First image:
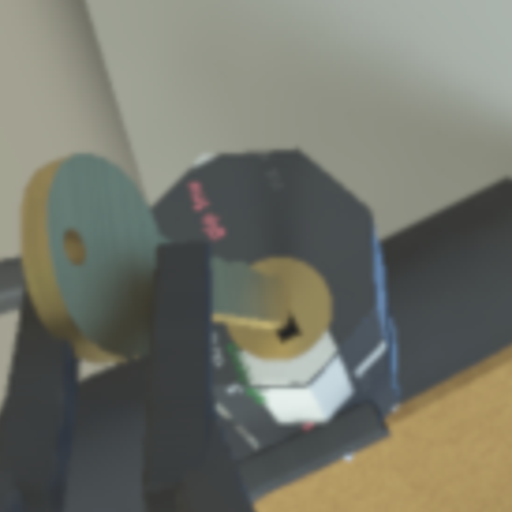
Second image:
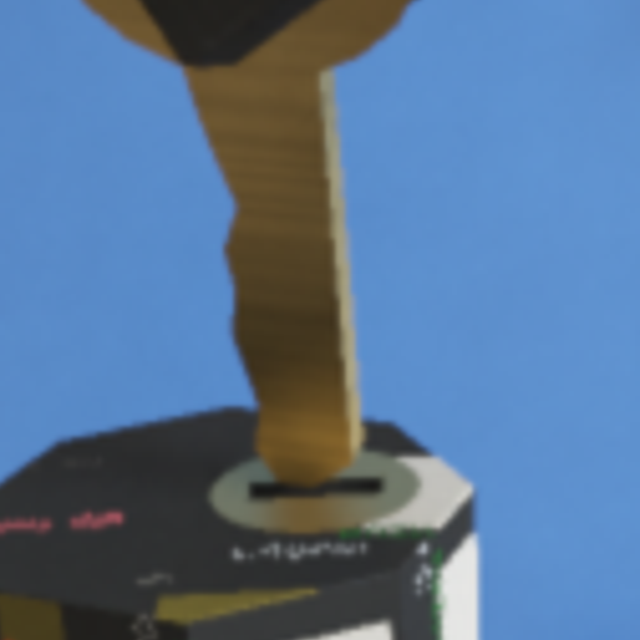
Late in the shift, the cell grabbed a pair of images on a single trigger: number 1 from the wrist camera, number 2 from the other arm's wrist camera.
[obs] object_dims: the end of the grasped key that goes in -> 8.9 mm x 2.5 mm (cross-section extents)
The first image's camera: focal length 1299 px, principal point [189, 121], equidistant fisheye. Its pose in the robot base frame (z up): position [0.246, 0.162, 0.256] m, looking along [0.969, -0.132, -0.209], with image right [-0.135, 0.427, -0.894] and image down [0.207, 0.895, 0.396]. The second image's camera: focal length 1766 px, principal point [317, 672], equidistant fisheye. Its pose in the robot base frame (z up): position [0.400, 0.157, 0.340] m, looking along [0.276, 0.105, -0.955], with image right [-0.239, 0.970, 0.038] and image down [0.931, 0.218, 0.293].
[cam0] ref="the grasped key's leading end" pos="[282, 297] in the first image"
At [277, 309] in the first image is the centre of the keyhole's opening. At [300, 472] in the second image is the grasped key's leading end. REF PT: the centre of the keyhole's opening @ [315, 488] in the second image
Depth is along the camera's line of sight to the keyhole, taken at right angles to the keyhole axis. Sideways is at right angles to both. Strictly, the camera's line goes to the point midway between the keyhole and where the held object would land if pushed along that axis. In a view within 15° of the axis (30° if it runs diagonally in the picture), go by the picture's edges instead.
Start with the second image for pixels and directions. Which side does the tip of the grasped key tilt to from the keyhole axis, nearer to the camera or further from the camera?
further
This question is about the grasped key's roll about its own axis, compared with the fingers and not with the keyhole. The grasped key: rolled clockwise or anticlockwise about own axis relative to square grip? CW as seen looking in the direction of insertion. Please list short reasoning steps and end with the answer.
Across its tip, its midline runs from [282, 470] to [318, 475]
Square in the fingers, that would run from [283, 468] to [317, 477]
So it's rolled about 8° anticlockwise
Final answer: anticlockwise
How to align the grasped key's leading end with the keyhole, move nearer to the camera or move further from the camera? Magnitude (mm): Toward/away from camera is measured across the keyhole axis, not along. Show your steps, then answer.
The second image: tip at [300, 472], keyhole at [315, 488]
The first image: tip at [282, 297], keyhole at [277, 309]
Let g be the gap along the axis, d the offset away from the second image's camera, and s the offset to the right in the second image
s ≈ -1.0 mm
In the second image it looks 1.2 mm out along the axis: 0.92 g + 0.39 d = 1.2
In the first image it looks 1.3 mm across the axis (right is positive): 1.0 d + 0.02 s = 1.3
Solving: g = 0.7 mm, d = 1.3 mm
Final answer: nearer, 1.3 mm
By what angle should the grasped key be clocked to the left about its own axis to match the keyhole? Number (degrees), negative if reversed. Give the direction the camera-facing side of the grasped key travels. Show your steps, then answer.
Across its tip, its midline runs from [282, 470] to [318, 475]
Matched to the keyhole, that would run from [281, 473] to [319, 471]
So it's rolled about 17° to the left
Final answer: -17
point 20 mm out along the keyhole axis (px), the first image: [257, 269]
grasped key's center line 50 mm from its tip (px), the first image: [71, 253]
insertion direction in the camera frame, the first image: [0.19, 0.38, 0.90]
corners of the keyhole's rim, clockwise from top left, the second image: [249, 483], [382, 476], [383, 494], [247, 501]
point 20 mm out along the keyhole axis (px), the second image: [296, 214]
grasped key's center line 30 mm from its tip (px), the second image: [259, 115]
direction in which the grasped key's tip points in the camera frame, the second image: [0.07, 0.64, 0.77]
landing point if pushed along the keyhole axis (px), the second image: [301, 482]
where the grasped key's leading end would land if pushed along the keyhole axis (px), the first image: [283, 298]
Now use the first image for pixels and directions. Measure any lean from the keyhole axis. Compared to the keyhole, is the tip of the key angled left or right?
Right.
